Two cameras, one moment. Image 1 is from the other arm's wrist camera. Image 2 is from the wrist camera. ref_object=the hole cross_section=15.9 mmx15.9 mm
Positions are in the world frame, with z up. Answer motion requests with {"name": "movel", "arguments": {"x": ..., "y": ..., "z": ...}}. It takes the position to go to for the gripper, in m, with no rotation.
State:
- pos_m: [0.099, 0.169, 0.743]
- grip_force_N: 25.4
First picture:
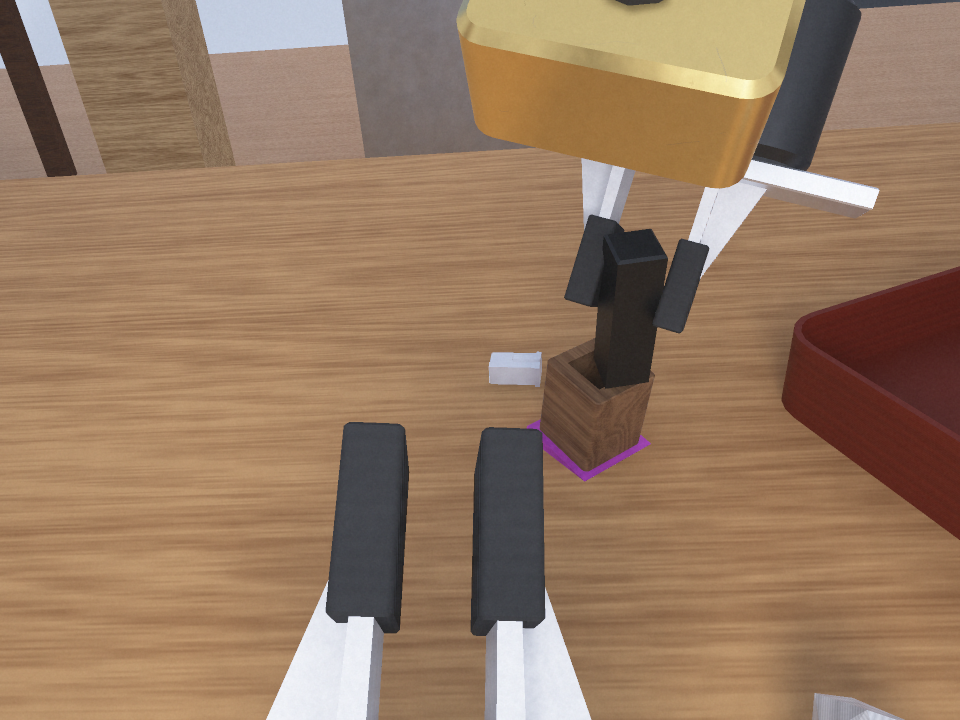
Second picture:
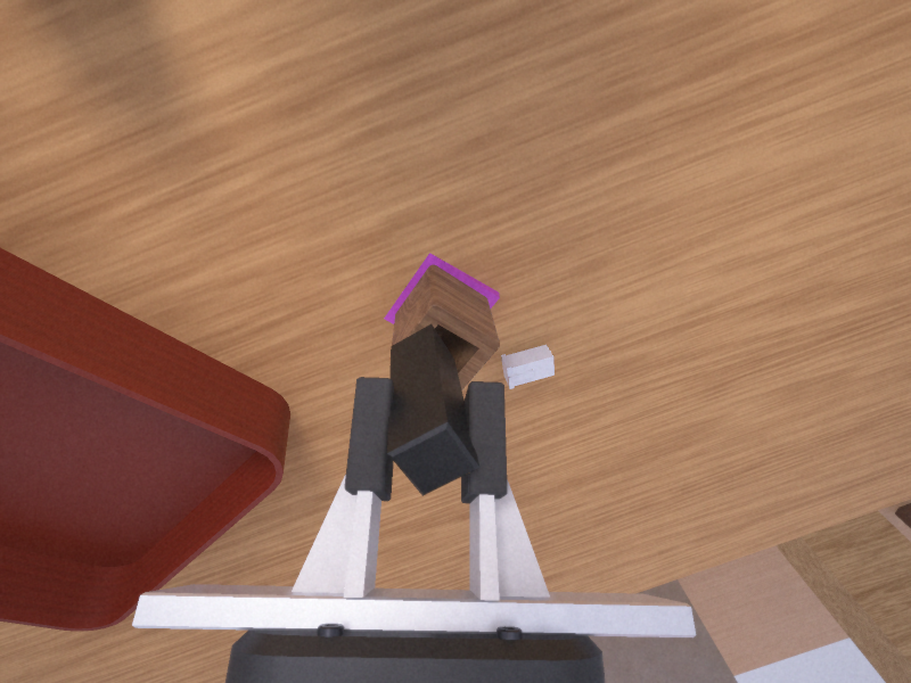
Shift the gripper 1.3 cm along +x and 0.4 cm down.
{"name": "movel", "arguments": {"x": 0.112, "y": 0.169, "z": 0.739}}
